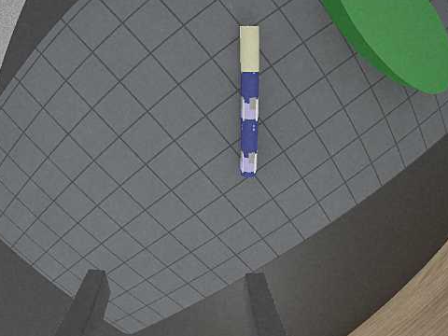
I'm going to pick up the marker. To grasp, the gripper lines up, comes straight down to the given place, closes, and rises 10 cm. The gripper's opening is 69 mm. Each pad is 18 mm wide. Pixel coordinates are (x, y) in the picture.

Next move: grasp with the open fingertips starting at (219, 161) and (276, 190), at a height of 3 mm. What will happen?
It slips out as the fingers close.
